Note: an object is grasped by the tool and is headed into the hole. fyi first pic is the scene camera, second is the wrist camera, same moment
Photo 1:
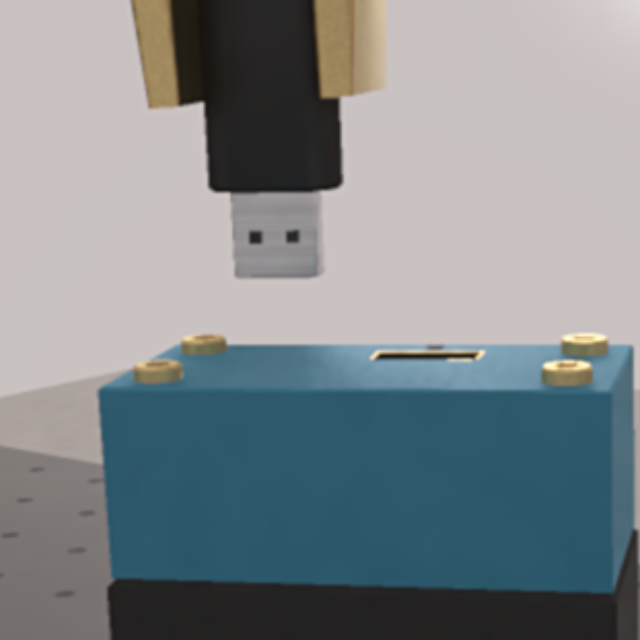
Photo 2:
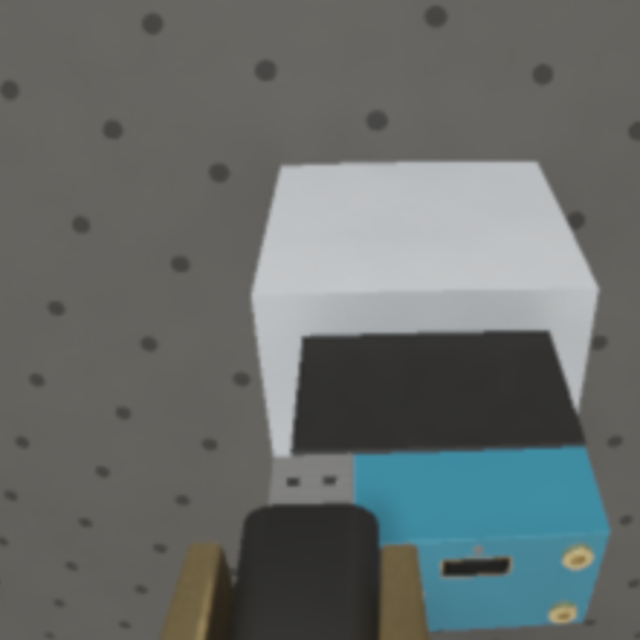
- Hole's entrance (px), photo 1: (427, 355)
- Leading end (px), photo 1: (280, 275)
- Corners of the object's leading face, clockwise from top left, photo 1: (234, 278), (243, 273), (325, 273), (318, 277)
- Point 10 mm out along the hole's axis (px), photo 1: (424, 273)
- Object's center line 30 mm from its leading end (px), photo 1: (269, 57)
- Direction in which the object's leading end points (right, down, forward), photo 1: [0.04, 0.97, 0.24]
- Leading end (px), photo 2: (314, 464)
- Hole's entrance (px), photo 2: (476, 567)
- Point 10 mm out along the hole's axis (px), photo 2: (481, 610)
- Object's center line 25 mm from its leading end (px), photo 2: (307, 599)
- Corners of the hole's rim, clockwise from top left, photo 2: (442, 560), (510, 557), (508, 573), (441, 576)
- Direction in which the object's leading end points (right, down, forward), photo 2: [-0.02, -0.62, 0.78]
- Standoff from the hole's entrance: 5.3 mm
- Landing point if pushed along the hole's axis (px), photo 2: (316, 440)
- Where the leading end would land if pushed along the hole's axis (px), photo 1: (281, 313)

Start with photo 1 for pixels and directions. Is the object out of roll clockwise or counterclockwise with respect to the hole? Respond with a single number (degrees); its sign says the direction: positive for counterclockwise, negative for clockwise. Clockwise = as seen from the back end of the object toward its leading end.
1

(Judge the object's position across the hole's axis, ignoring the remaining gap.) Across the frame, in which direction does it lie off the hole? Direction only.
left

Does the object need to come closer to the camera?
Yes.

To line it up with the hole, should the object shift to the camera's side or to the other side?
the camera's side
